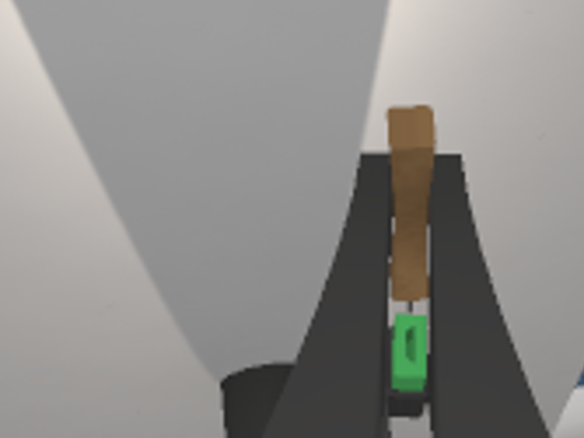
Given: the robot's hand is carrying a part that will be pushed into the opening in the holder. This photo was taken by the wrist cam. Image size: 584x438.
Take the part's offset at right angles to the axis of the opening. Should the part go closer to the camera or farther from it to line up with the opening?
Closer
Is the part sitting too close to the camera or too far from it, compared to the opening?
Too far
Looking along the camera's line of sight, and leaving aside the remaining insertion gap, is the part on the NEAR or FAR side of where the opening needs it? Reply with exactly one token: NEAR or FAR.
FAR
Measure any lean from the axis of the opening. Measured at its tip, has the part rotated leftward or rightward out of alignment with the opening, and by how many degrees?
Rightward, 4°
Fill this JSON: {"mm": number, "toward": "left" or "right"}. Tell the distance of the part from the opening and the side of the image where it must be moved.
{"mm": 2.2, "toward": "right"}
